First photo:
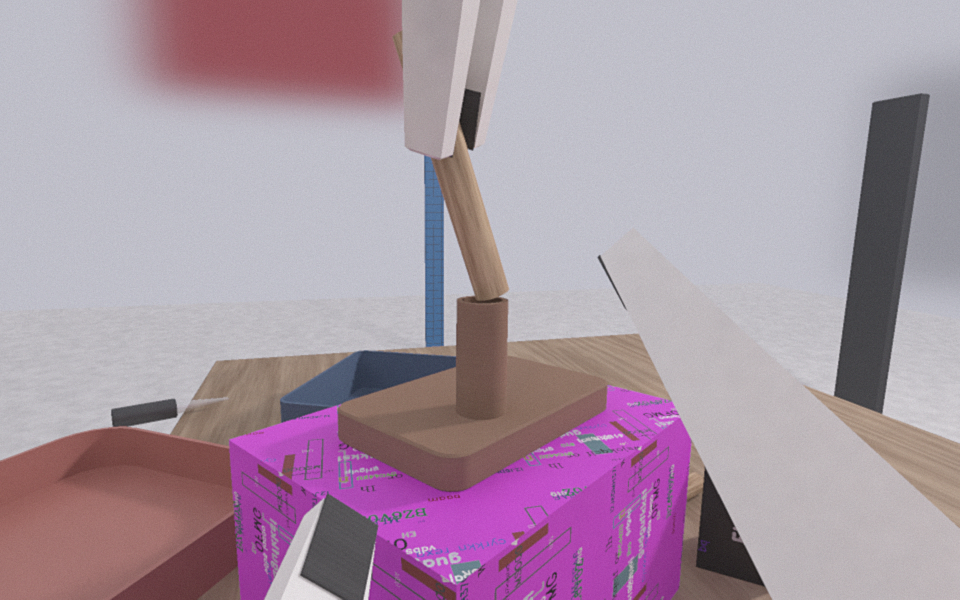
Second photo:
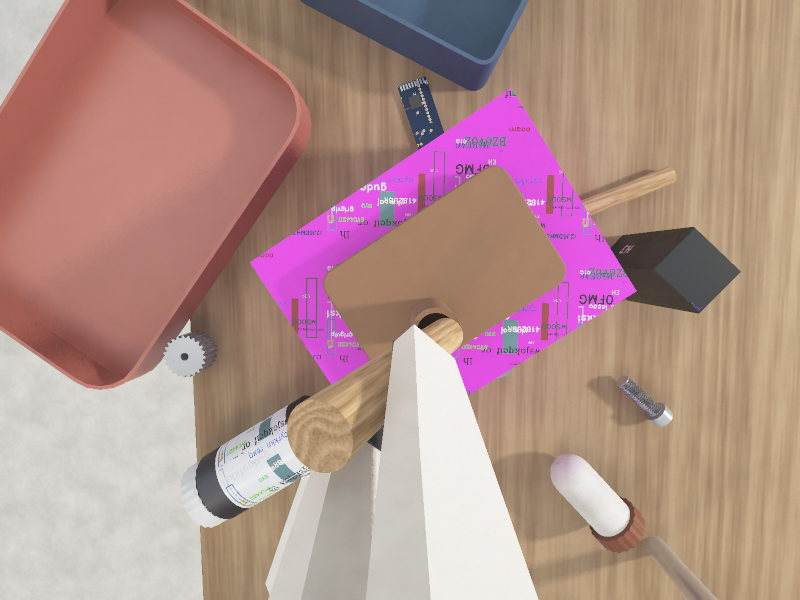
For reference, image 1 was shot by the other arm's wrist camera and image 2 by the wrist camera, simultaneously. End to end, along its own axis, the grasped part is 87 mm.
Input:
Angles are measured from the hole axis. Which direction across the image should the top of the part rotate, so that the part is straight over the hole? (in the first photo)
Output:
Right

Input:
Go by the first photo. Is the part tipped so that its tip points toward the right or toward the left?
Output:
Its tip points toward the right.

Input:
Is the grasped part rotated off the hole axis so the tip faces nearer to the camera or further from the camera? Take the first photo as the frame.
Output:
further

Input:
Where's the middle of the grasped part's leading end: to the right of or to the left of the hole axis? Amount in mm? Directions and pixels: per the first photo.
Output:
right, 3.5 mm
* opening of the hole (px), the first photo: (482, 299)
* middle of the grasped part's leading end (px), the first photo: (492, 293)
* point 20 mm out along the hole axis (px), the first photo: (483, 242)
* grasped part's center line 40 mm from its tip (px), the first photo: (458, 182)
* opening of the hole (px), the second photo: (436, 332)
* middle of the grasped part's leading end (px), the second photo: (446, 334)
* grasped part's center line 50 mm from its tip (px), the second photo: (398, 372)
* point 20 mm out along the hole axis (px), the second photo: (440, 343)
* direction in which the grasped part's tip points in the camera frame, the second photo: [0.34, -0.09, 0.94]
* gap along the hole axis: 2.1 mm
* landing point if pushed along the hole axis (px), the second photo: (445, 333)
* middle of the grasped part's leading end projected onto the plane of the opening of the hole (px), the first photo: (492, 299)

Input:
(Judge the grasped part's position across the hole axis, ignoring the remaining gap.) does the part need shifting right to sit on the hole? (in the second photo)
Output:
no

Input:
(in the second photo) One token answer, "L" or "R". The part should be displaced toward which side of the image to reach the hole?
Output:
L

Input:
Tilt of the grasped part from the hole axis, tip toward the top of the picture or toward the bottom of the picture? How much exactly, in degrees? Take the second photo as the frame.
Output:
up, 1°
